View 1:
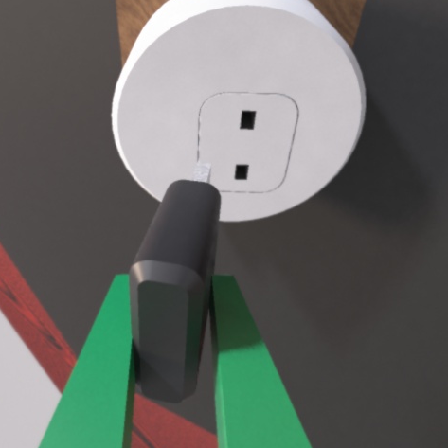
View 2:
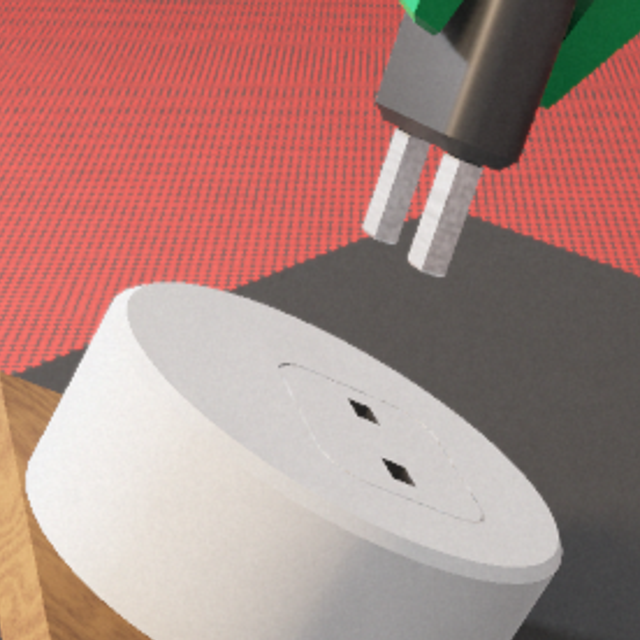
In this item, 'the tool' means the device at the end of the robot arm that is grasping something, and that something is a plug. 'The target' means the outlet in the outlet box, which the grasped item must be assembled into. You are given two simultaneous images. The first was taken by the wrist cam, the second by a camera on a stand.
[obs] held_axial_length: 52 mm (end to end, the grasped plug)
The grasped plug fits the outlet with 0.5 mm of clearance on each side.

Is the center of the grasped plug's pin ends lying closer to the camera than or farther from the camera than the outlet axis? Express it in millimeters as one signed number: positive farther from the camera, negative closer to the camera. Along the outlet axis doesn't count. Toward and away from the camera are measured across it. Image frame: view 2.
-8.0

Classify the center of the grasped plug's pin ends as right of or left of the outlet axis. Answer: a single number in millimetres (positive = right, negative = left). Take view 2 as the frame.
-12.7

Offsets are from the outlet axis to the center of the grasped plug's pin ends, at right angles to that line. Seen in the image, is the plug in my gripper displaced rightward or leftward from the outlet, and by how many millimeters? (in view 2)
Leftward, 12.7 mm

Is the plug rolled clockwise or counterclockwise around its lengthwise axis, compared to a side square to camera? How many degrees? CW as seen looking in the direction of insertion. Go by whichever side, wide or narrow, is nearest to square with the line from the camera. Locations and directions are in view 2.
23° counterclockwise

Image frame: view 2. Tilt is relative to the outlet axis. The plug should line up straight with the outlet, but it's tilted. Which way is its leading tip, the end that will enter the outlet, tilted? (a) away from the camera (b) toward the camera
b

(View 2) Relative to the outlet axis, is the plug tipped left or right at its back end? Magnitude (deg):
11° left

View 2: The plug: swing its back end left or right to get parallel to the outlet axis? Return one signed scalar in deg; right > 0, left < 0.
11
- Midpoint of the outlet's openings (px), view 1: [244, 147]
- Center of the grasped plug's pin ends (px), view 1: [201, 204]
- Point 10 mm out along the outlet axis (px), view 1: [246, 163]
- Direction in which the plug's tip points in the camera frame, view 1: [0.20, -0.49, 0.85]
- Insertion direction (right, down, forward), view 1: [0.07, -0.63, 0.78]
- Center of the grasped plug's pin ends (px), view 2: [400, 253]
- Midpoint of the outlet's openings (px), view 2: [380, 441]
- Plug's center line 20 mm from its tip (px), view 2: [443, 131]
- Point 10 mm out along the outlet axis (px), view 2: [409, 392]
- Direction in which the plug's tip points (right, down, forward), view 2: [-0.35, 0.90, 0.25]
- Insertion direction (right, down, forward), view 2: [-0.52, 0.79, 0.31]
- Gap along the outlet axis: 30.9 mm
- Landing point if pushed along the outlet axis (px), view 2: [307, 414]
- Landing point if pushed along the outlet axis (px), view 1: [202, 149]

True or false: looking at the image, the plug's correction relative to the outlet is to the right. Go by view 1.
True

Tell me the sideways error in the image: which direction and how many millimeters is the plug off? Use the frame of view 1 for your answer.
Left, 15.0 mm

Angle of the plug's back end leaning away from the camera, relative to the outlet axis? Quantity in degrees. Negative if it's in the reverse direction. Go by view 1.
-10

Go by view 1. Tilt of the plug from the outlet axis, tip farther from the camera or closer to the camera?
Farther
